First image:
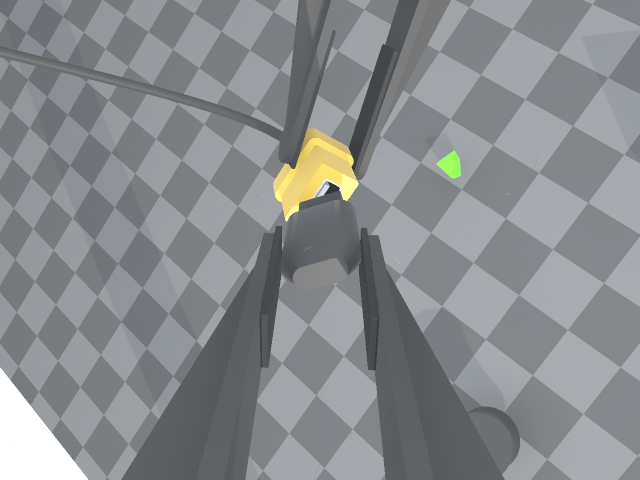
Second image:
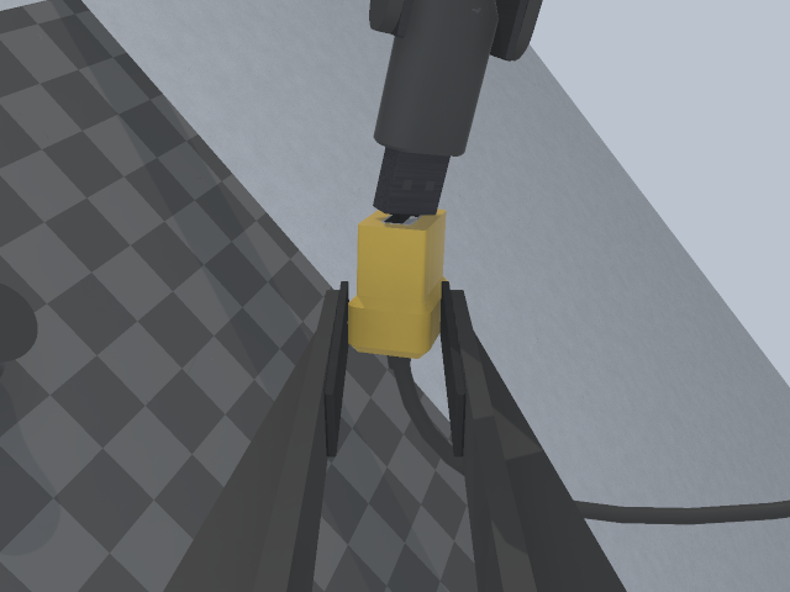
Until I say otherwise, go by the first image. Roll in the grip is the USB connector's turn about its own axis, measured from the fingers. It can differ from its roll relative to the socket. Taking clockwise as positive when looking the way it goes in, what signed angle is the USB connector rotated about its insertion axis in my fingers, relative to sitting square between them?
-19°

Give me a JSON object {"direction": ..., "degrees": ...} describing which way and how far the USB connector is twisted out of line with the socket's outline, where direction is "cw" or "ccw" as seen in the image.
{"direction": "cw", "degrees": 40}

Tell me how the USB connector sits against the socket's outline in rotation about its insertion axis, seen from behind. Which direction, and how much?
Clockwise, 40 degrees

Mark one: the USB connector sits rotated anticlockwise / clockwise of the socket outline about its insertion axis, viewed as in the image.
clockwise

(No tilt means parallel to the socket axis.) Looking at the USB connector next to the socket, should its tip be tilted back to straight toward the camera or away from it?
Its tip should be tilted back toward the camera.

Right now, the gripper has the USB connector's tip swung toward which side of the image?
Right
